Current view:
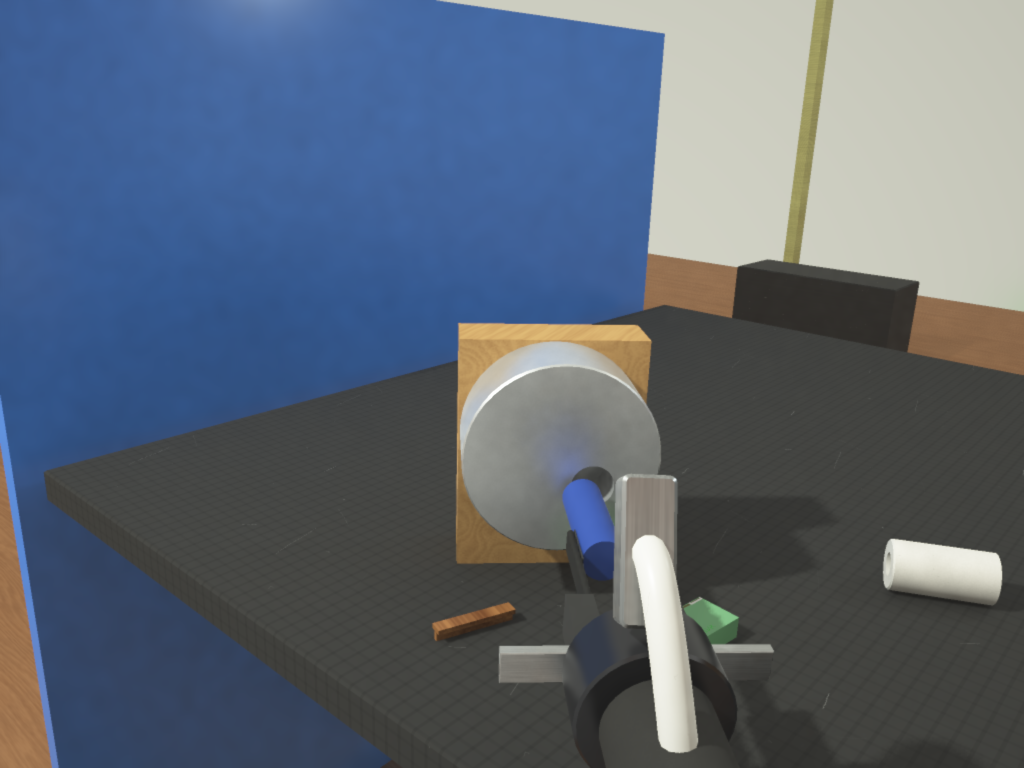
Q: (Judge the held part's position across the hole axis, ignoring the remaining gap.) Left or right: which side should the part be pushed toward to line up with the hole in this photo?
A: right

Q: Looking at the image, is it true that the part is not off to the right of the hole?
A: Yes

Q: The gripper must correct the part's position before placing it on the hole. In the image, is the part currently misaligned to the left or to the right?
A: To the left

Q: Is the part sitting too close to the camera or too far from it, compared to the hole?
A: Too far

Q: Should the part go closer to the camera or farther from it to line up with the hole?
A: Closer
